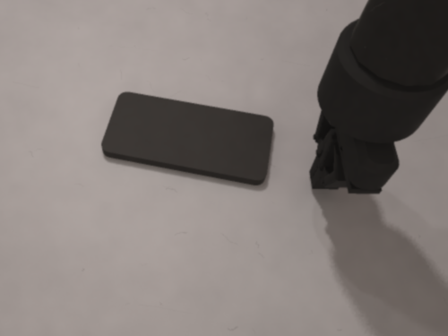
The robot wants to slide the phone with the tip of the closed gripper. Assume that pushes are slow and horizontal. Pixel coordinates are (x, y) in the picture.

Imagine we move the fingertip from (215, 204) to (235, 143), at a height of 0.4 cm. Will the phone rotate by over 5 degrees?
Yes.
